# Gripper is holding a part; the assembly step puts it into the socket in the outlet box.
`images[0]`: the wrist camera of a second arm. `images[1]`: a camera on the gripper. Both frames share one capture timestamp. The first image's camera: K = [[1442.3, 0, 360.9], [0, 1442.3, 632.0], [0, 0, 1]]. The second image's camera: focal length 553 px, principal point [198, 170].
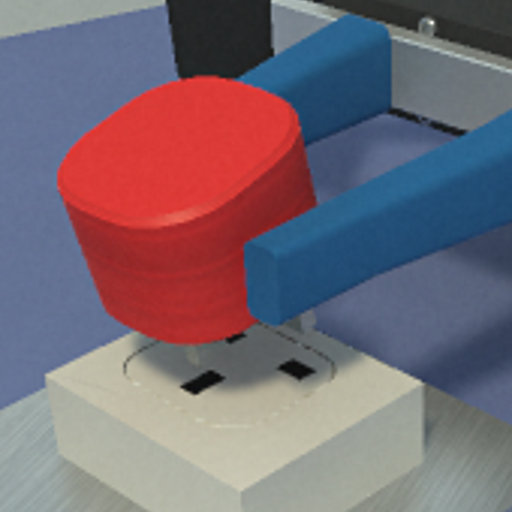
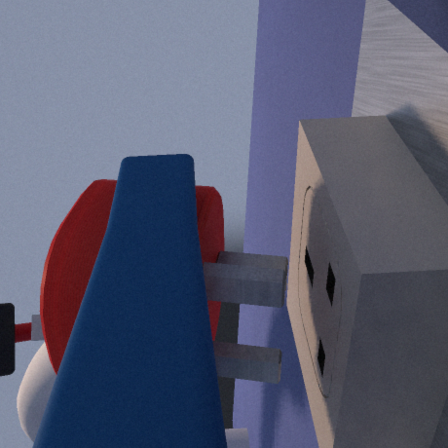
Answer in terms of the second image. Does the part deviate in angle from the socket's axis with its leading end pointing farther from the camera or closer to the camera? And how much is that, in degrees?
9° closer
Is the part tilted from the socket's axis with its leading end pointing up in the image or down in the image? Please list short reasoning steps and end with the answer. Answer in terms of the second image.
Leading end at [285, 297]
30 mm back along its center line: [152, 283]
If it were straight, that would be at [148, 304]
The difference has a component of 20.7 px up in the image
At about 4.59 px/mm, that's 20.7 / 4.59 = 4.5 mm
Its rear end leans asin(4.5 / 30) = 9° that way, so its leading end points down in the image
So: Down
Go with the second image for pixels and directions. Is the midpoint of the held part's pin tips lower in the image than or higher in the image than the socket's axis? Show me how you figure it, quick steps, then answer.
Leading end at [285, 297], socket at [315, 289]
Gap along the axis ≈ 7.2 mm
Pushed straight in, it lands at [318, 295]
Its miss has a component of 6.0 px down in the image
Scale that way ≈ 4.66 px/mm
Offset = 6.0 / 4.66 = 1.3 mm
So: Lower
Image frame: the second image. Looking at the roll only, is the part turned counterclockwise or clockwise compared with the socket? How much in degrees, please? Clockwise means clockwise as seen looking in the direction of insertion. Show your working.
Across its leading end, its midline runs from [283, 343] to [288, 245]
Matched to the socket, that would run from [283, 340] to [288, 247]
So it's rolled about 3° counterclockwise
So: 3° counterclockwise
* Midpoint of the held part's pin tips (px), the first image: [232, 334]
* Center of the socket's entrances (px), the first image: [228, 368]
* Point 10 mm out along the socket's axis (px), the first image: [225, 327]
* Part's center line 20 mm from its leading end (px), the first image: [209, 258]
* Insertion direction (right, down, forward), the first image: [0.02, 0.74, 0.67]
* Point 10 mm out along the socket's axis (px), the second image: [271, 292]
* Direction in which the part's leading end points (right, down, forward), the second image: [0.98, 0.06, -0.18]
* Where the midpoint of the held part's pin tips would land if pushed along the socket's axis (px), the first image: [235, 364]
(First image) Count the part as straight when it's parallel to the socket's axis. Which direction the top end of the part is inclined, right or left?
It is inclined to the left.
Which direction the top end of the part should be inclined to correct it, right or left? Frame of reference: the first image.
It should be inclined to the right.
